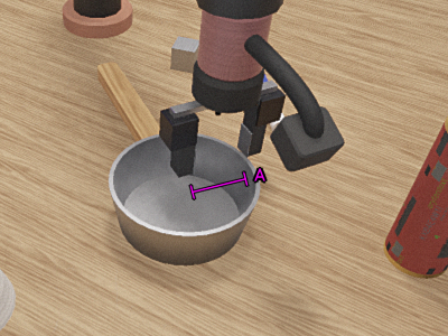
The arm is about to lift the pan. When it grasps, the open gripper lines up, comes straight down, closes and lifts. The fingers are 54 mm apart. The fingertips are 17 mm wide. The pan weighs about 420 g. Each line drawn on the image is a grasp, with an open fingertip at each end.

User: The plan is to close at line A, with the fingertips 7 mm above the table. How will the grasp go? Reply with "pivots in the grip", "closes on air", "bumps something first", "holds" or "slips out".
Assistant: pivots in the grip
